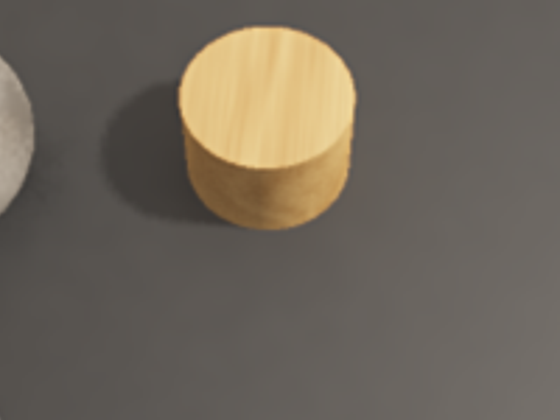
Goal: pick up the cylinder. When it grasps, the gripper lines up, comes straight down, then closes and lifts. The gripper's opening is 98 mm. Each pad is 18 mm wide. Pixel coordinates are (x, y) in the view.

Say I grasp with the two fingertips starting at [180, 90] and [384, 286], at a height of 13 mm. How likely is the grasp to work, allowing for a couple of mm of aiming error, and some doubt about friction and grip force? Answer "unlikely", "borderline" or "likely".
likely
